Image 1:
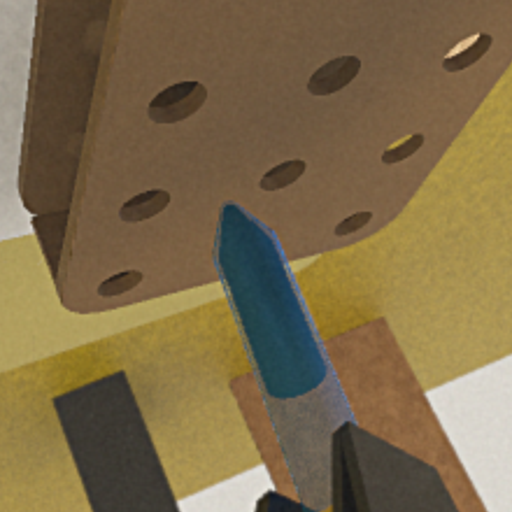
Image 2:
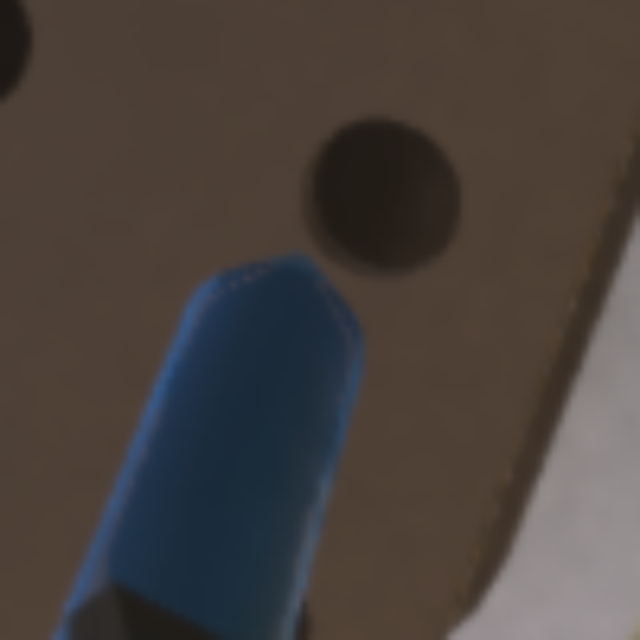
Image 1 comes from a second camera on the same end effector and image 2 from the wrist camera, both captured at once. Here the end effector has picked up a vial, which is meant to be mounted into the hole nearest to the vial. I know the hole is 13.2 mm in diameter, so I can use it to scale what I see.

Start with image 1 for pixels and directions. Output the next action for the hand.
Tilt the vial's rear end 3° to the right and 16° away from the viewer, pivoting on its leading end. Shift the vial 1.0 mm away from the viewer. Then slide it straight in.
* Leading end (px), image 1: [228, 206]
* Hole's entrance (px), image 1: [177, 103]
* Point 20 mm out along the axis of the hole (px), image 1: [215, 181]
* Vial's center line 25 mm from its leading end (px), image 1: [267, 305]
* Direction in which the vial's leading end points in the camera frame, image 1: [-0.29, -0.73, 0.62]
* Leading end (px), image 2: [296, 272]
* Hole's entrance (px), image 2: [379, 199]
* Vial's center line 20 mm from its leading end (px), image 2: [251, 408]
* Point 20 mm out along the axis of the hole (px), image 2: [318, 243]
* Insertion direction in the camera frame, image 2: [0.41, -0.13, 0.91]
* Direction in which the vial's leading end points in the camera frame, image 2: [0.29, -0.39, 0.88]
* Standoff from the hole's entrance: 26.5 mm
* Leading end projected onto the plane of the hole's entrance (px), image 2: [380, 211]
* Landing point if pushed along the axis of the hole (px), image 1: [176, 100]
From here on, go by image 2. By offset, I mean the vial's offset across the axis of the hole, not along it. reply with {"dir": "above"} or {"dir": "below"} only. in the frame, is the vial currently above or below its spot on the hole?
{"dir": "below"}
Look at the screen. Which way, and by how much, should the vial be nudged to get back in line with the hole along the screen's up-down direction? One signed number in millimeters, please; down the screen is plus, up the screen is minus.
-1.0 mm
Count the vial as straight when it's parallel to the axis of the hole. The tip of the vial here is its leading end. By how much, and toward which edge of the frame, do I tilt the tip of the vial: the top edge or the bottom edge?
15° toward the bottom edge
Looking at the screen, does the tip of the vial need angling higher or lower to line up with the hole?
Lower
